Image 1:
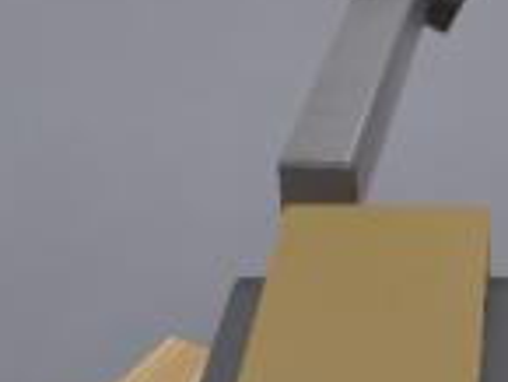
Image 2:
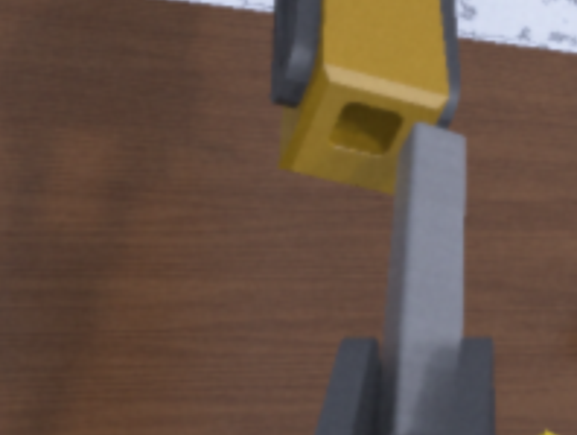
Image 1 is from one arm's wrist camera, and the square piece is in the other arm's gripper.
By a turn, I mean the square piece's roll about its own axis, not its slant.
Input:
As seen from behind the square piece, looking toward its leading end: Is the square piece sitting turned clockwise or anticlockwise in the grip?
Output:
Clockwise
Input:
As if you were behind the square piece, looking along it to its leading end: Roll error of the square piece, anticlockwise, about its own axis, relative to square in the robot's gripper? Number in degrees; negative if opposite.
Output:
-25
